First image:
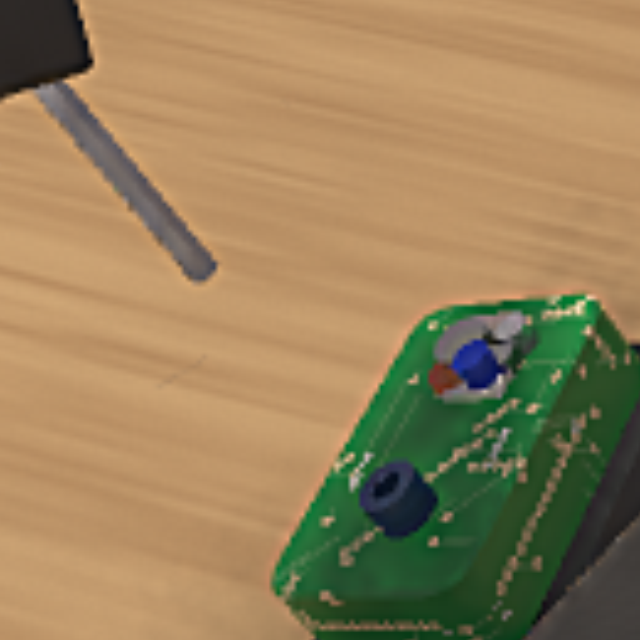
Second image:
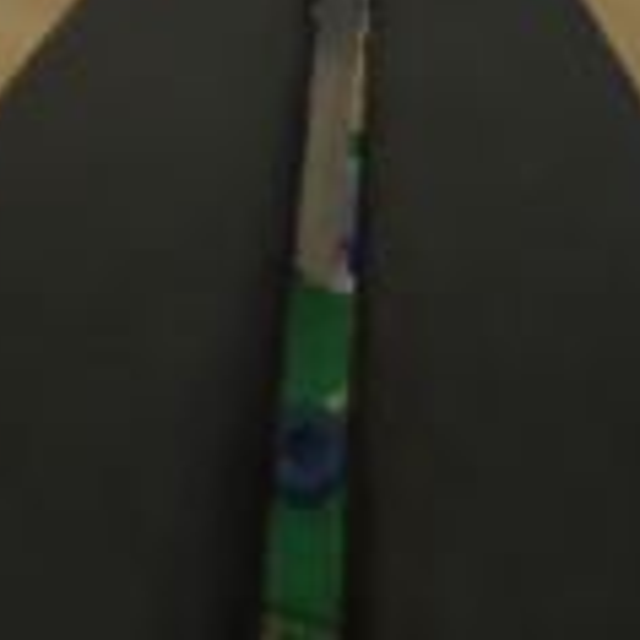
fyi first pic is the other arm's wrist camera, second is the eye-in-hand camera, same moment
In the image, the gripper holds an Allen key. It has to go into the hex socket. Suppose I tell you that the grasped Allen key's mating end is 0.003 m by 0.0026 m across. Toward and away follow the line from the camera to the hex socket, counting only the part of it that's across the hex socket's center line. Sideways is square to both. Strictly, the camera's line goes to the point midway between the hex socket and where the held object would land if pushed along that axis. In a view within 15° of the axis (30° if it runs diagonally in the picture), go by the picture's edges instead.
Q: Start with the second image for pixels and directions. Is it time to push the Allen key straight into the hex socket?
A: No. Turn the Allen key 11 degrees clockwise, as seen from its tail end. Then slide it straight in.
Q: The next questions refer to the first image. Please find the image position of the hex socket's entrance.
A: (385, 485)
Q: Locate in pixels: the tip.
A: (205, 273)
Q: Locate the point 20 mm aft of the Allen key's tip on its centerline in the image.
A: (80, 125)
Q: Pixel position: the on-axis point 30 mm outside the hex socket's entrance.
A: (216, 288)
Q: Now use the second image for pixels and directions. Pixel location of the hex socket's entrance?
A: (304, 444)
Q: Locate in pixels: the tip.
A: (314, 256)
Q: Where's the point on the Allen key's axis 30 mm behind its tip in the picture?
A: (339, 30)
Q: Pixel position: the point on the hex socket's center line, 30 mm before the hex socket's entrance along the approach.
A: (315, 273)
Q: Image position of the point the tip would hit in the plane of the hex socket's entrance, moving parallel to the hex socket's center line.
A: (302, 439)
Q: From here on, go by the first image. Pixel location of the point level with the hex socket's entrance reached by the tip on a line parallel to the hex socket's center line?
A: (385, 482)
